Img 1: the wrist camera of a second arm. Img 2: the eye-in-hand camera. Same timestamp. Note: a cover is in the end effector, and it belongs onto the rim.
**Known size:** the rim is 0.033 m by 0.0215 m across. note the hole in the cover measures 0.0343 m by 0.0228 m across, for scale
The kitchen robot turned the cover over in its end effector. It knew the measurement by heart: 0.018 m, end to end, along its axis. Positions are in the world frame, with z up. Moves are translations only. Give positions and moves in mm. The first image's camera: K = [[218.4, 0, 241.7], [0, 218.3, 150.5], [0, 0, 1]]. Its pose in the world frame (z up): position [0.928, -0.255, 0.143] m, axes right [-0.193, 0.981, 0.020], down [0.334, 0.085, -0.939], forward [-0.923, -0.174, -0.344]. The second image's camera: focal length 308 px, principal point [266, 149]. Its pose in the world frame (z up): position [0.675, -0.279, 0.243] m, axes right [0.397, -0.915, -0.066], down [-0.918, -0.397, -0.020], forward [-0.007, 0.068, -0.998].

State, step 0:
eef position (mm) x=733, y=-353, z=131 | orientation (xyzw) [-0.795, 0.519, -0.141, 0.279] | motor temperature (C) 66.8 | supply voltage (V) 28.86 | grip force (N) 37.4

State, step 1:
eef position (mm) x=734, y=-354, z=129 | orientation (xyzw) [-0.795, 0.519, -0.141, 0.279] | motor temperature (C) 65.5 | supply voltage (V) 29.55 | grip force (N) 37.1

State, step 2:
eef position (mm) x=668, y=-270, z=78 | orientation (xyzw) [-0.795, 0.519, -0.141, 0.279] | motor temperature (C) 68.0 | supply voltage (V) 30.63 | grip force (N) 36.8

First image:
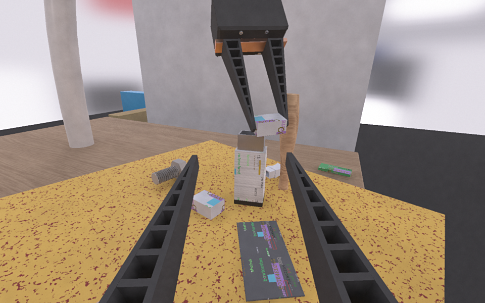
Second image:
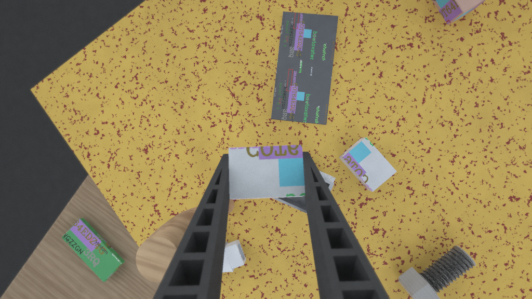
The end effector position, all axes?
x=668, y=-270, z=78
